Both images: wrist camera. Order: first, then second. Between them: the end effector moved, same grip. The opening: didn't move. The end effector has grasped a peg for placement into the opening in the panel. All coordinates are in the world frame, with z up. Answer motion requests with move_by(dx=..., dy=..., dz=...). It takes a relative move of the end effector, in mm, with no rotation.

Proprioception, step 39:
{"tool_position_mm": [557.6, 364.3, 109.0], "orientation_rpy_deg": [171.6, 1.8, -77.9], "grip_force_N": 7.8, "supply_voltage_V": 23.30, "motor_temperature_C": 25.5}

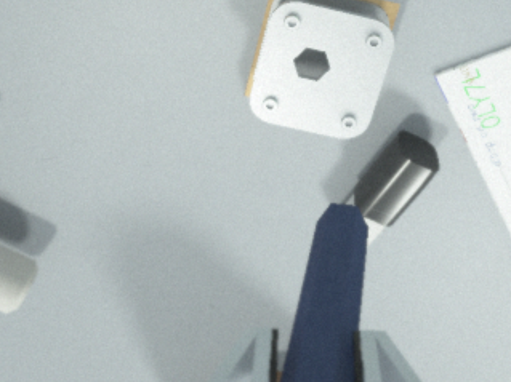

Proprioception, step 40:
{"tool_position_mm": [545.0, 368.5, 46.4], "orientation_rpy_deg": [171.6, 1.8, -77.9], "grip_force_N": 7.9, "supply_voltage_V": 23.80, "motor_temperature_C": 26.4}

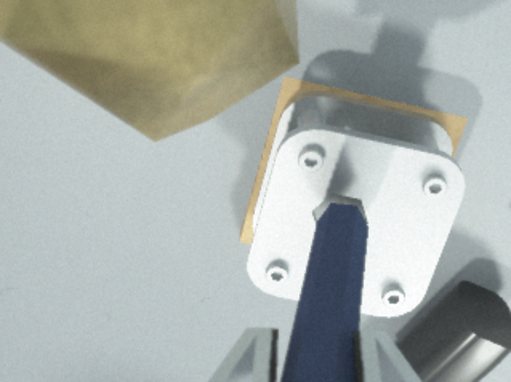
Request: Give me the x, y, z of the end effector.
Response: [545.0, 368.5, 46.4]
